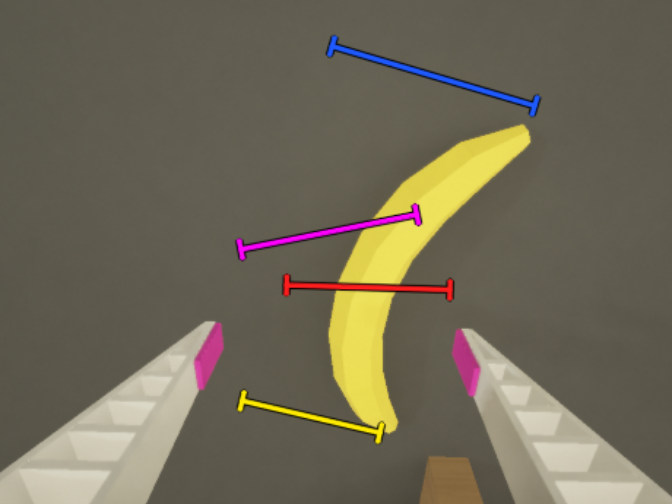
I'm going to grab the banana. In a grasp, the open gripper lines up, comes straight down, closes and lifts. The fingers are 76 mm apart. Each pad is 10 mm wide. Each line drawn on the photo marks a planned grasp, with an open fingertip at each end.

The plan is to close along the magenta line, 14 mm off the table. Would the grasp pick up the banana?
No
